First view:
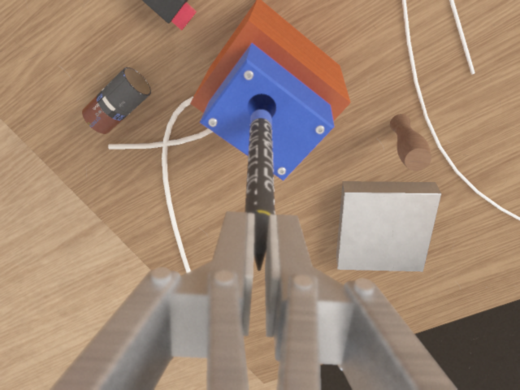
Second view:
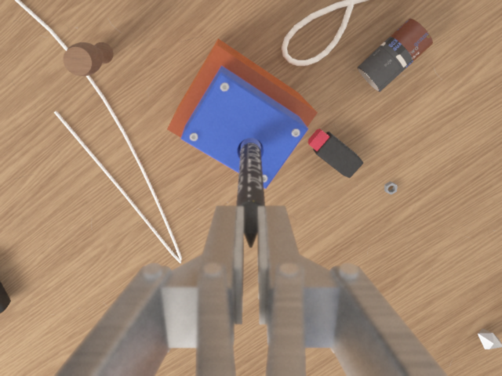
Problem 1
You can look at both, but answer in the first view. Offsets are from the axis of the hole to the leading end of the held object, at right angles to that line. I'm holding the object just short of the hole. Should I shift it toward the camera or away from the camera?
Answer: I should shift it toward the camera.
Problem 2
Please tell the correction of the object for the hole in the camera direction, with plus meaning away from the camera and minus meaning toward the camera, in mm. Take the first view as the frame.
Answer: -4.0 mm
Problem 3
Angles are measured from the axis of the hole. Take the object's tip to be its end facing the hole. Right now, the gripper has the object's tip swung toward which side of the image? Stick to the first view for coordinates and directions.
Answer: Left
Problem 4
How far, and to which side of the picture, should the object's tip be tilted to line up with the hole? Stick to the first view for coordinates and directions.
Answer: 3.5° to the right
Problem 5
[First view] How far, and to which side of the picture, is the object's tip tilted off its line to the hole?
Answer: 3.5° to the left
